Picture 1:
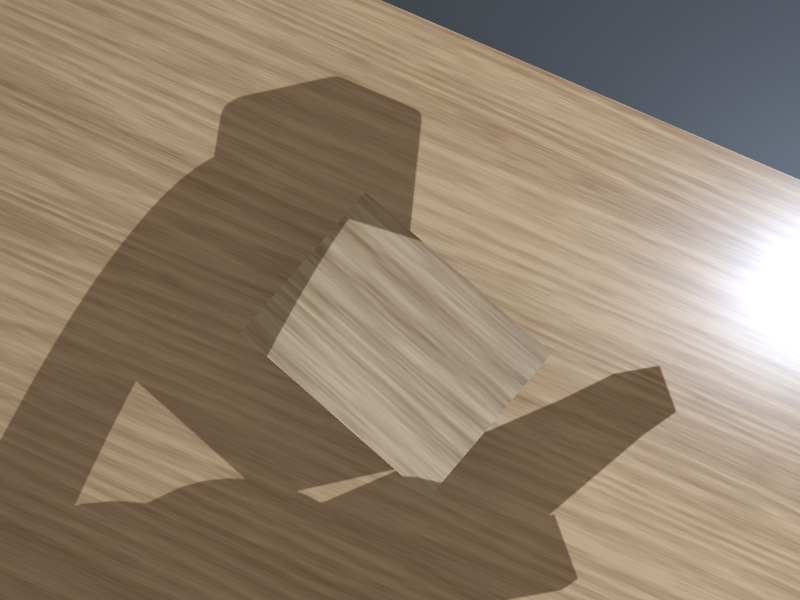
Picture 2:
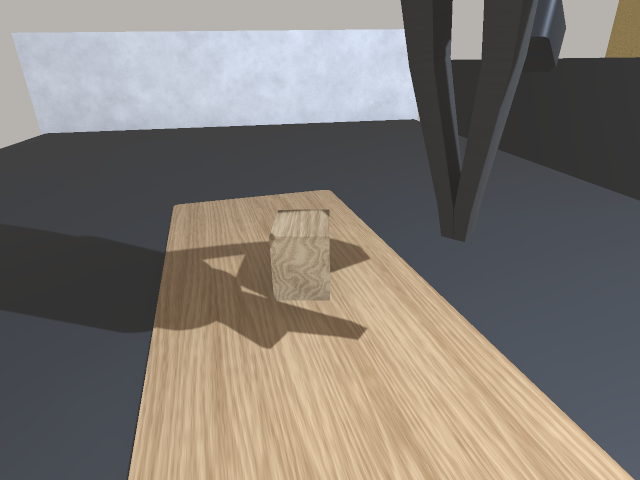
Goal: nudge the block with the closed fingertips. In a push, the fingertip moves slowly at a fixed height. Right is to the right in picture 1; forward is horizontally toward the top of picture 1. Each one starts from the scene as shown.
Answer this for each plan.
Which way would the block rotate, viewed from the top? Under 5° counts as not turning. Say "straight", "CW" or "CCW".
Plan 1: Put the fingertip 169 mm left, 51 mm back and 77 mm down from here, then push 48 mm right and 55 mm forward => CCW
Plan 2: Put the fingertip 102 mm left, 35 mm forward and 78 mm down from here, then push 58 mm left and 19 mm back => CCW
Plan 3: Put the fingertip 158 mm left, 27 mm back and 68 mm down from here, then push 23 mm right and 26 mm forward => straight
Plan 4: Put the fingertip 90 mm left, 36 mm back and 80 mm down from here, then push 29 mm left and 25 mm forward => straight
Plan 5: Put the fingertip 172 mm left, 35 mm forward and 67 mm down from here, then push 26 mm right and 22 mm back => straight
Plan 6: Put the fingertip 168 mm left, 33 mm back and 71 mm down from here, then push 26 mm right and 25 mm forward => straight
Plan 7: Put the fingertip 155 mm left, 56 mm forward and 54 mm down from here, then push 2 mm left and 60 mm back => CCW
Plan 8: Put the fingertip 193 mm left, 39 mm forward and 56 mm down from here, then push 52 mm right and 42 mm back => CCW
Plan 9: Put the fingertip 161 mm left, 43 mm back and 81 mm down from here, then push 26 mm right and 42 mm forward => straight
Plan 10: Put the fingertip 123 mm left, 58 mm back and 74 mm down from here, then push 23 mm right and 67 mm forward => CCW
